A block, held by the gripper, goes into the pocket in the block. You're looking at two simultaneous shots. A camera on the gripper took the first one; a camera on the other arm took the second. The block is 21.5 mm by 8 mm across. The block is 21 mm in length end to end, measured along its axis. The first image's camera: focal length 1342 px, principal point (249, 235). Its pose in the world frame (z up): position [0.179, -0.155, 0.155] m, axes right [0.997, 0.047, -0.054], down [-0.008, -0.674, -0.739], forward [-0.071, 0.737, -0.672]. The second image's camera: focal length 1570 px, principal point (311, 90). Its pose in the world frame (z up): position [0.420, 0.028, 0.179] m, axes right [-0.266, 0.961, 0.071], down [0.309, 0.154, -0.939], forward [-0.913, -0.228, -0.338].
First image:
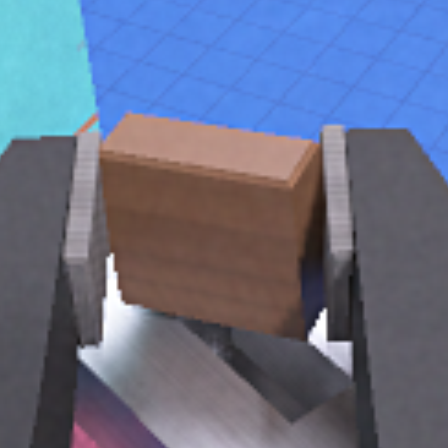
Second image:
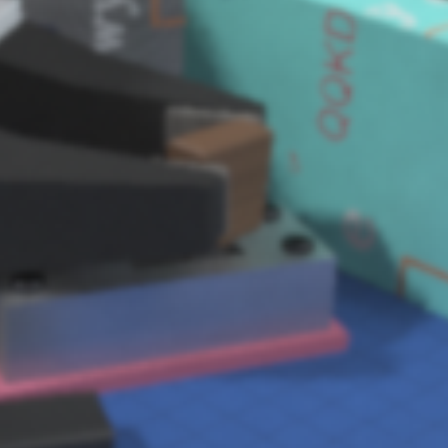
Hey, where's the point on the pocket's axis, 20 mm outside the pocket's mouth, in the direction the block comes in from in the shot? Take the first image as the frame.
(246, 200)
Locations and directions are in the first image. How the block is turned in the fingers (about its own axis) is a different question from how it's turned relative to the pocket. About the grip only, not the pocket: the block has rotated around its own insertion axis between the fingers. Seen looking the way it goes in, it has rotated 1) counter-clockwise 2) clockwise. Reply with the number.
2
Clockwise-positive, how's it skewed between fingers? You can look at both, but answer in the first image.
+23°
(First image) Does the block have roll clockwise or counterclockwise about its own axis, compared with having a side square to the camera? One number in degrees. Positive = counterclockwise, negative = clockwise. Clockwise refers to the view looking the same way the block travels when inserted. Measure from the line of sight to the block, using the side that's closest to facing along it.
-29
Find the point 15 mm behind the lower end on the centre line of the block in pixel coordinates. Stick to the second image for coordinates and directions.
(219, 163)
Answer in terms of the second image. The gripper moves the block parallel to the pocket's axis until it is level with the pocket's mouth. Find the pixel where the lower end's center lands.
(208, 248)
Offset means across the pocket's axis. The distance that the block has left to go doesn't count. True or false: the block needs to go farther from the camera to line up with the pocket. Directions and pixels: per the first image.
False
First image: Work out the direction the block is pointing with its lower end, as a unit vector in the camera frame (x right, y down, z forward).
[0.10, 0.78, 0.62]
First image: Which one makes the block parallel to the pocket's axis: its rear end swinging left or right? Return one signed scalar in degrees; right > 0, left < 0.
2
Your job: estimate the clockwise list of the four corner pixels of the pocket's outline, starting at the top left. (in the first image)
(163, 305), (225, 269), (356, 381), (291, 424)
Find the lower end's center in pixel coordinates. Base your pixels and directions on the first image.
(226, 302)
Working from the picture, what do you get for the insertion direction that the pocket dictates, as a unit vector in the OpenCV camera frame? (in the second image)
[-0.07, 0.94, 0.34]
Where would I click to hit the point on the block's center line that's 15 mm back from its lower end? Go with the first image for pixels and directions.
(210, 191)
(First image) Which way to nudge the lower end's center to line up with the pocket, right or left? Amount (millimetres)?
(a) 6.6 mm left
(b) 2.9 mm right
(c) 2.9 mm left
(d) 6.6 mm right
b
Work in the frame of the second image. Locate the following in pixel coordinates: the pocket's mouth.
(183, 252)
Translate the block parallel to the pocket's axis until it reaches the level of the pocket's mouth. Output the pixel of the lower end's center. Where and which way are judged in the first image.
(228, 316)
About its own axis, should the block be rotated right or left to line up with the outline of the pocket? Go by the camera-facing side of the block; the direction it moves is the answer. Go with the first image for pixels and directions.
Left
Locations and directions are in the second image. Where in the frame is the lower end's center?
(209, 238)
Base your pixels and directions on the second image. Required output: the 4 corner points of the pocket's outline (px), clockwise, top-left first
(118, 249), (229, 234), (247, 254), (134, 270)
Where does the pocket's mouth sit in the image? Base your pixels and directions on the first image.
(256, 342)
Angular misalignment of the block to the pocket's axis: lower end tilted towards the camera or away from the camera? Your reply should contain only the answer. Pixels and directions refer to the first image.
Towards
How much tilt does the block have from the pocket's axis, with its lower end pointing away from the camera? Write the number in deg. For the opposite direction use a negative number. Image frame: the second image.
-1
